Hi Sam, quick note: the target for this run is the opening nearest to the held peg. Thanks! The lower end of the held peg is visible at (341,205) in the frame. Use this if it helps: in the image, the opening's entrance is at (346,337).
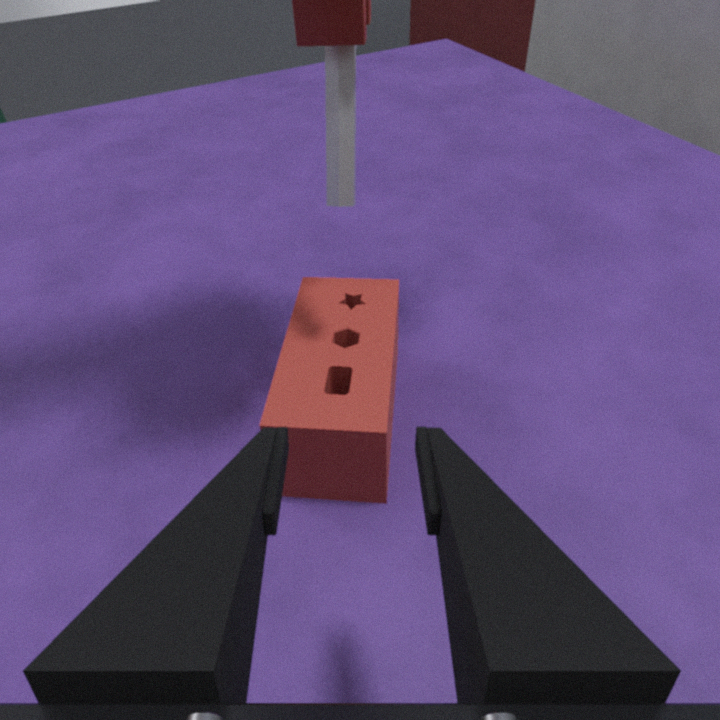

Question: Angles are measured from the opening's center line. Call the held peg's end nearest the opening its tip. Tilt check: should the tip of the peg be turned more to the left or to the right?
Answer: right

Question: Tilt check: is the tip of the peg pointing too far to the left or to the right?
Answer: left

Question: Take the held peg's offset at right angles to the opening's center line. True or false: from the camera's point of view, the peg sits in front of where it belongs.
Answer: False

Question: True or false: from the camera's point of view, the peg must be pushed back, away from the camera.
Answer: False

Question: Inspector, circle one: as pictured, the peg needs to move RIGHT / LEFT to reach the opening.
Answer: Left

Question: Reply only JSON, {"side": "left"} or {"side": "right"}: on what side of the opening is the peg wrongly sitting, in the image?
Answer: {"side": "right"}

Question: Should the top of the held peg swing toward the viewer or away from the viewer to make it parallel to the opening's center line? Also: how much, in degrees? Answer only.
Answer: 23° toward

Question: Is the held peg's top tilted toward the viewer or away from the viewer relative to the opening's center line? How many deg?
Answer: 23° away

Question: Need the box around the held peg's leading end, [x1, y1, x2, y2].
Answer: [327, 203, 355, 206]

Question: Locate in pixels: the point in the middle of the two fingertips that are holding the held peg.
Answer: (335,31)

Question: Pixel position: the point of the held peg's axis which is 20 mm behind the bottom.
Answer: (341,144)

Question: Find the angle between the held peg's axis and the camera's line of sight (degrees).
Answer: 84

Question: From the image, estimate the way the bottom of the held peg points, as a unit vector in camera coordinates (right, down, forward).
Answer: [0.00, 0.94, 0.35]

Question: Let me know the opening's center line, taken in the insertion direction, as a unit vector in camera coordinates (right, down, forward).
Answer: [0.04, 0.73, 0.68]

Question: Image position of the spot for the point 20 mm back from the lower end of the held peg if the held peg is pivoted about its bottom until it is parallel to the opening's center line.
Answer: (337,149)

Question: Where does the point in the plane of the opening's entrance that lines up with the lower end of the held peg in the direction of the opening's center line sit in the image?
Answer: (349,333)
